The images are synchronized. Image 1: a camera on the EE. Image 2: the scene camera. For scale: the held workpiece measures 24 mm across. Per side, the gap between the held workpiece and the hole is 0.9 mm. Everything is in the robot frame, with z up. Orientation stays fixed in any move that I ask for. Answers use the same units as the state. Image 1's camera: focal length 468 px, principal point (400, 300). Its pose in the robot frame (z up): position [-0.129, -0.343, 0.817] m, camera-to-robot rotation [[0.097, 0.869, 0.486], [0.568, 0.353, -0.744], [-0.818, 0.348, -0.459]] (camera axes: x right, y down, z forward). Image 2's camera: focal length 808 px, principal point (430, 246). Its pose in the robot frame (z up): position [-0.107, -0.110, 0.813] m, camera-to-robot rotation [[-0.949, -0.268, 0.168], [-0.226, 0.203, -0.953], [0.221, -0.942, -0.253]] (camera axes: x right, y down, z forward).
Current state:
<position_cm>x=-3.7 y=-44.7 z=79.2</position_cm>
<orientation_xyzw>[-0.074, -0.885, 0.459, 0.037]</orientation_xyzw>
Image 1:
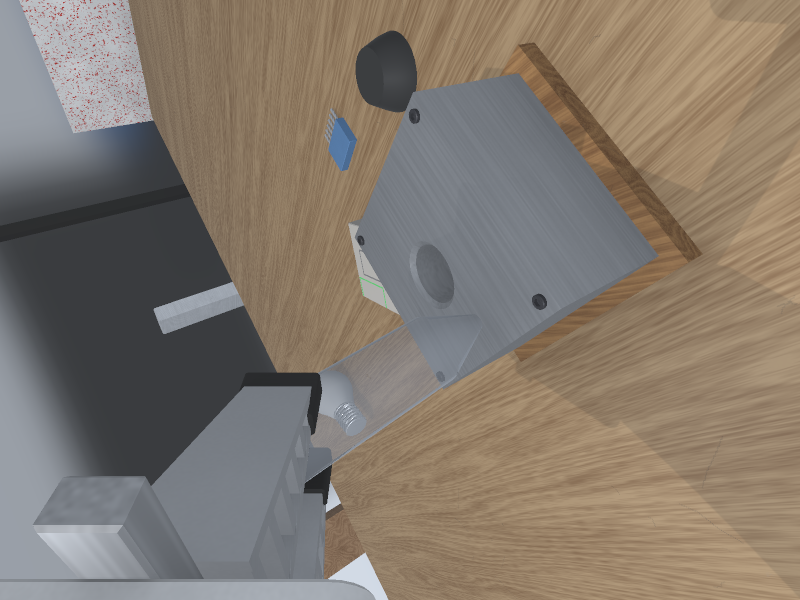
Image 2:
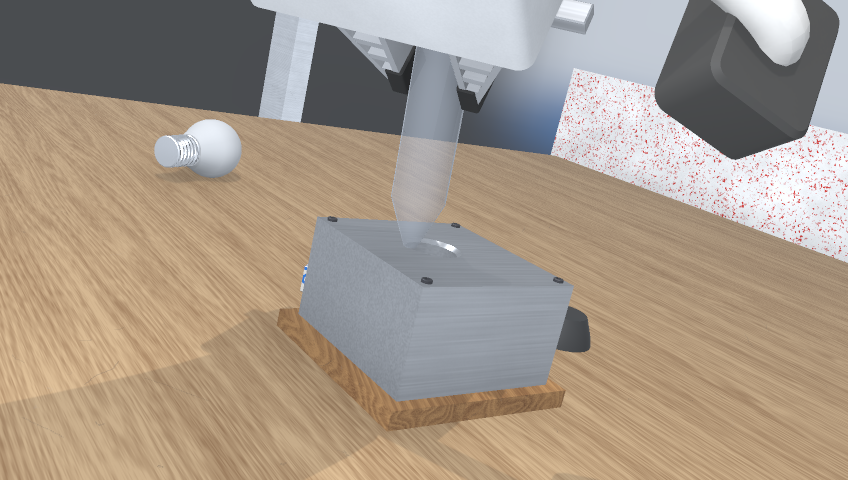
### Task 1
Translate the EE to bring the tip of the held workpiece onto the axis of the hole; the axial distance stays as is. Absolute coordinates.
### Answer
x=-4.1 y=-48.2 z=79.2
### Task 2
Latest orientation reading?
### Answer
[-0.074, -0.885, 0.459, 0.037]
